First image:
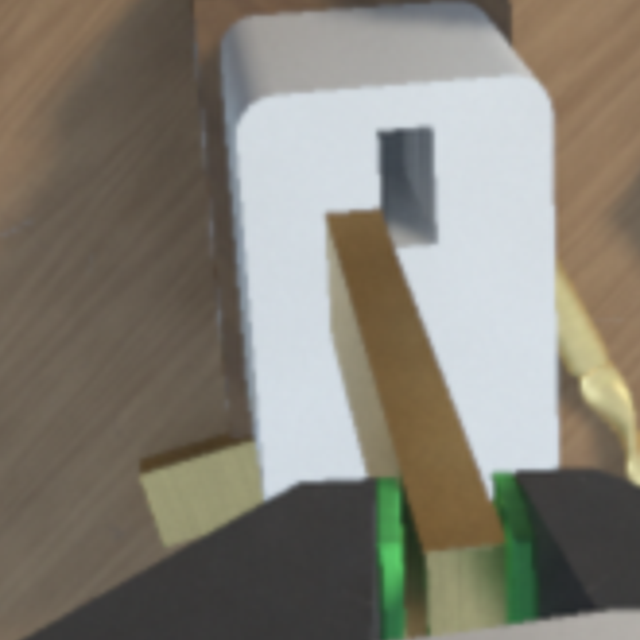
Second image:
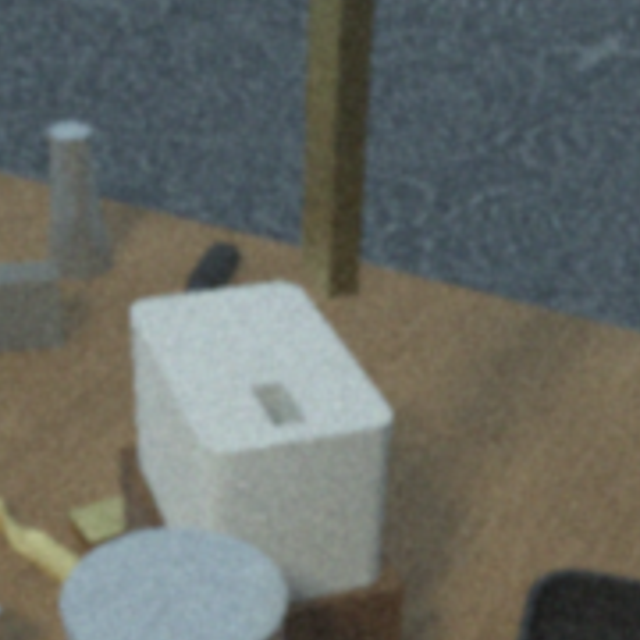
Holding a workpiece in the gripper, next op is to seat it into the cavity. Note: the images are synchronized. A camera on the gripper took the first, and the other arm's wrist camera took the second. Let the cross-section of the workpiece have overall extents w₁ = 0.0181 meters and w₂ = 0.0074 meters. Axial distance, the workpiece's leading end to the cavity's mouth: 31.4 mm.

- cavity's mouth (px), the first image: (407, 188)
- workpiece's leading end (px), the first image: (355, 272)
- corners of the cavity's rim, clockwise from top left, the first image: (376, 130), (433, 125), (438, 244), (383, 249)
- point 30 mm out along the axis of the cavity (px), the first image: (440, 260)
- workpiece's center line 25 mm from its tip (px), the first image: (379, 351)
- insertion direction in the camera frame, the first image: [-0.18, -0.32, 0.93]
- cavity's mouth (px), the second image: (278, 403)
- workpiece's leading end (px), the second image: (329, 280)
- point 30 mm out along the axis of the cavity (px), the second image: (280, 291)
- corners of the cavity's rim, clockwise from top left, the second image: (249, 386), (282, 381), (308, 421), (274, 427)
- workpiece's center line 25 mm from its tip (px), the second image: (333, 175)
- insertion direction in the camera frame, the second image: [-0.05, 0.79, 0.61]
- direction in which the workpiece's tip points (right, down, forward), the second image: [-0.05, 0.80, 0.60]
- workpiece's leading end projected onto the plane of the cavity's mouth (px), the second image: (324, 396)
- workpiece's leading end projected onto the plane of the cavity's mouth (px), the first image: (330, 194)
